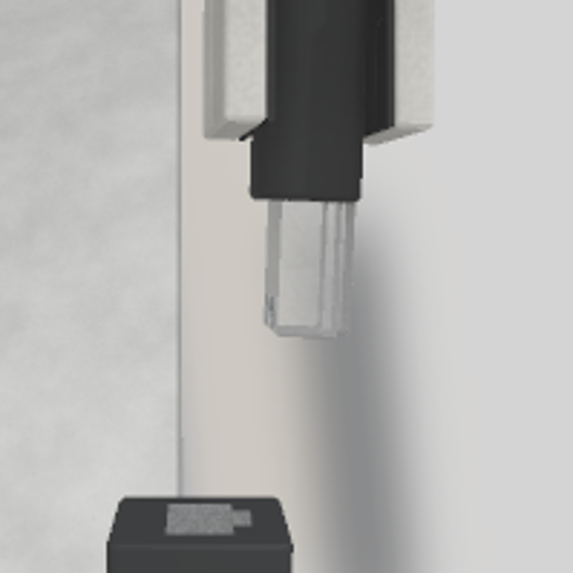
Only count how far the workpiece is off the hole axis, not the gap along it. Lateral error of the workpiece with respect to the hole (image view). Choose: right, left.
Right
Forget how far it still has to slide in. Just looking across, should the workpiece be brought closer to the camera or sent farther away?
closer
